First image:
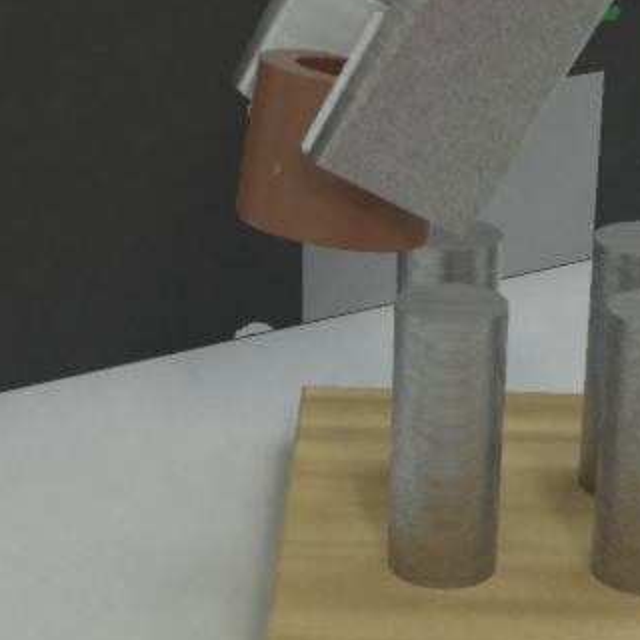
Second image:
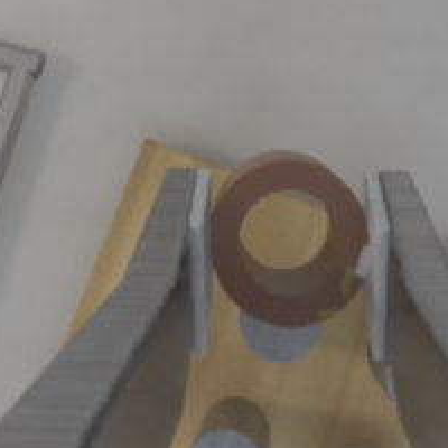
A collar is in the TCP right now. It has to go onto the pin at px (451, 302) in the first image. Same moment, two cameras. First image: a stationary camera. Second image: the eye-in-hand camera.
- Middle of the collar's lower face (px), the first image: (332, 225)
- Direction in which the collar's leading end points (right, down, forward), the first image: [-0.15, 0.94, 0.31]
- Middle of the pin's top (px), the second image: (280, 318)
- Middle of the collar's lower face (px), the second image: (282, 222)
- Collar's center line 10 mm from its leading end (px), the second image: (287, 234)
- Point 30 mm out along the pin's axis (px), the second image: (280, 336)
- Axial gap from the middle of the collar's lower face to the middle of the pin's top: 10.0 mm
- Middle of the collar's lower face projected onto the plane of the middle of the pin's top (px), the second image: (282, 223)
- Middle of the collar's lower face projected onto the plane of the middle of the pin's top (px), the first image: (331, 313)

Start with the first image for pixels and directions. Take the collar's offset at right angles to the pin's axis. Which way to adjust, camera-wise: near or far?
Far.

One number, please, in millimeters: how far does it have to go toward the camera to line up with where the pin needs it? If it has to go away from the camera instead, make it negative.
-4.2 mm

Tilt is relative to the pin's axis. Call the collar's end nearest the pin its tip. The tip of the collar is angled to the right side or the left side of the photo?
It is angled to the left side.

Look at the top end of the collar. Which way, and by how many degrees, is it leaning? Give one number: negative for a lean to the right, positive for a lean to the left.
-8.1°

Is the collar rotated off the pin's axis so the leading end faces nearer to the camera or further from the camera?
Nearer

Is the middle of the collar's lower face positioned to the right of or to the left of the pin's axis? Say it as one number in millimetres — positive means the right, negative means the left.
-13.0
